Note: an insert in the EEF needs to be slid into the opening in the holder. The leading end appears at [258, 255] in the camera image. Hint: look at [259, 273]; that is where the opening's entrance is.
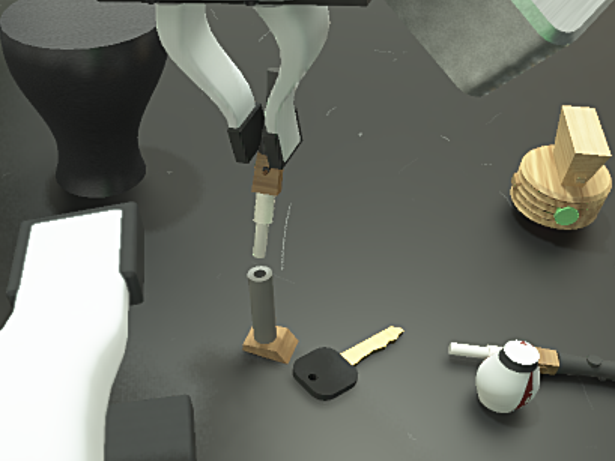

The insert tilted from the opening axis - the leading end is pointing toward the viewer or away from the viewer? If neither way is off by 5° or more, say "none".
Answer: Toward
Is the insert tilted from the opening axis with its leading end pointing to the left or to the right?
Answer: Left
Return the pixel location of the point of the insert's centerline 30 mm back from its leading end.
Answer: [267, 182]
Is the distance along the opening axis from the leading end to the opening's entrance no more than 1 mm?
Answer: No
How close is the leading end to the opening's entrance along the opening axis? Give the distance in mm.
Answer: 10.3 mm
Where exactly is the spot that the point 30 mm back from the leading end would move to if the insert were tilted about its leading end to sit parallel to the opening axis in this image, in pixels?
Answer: [253, 190]
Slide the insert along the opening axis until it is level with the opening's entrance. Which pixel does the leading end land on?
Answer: [260, 275]
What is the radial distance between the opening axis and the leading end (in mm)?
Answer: 1.5 mm
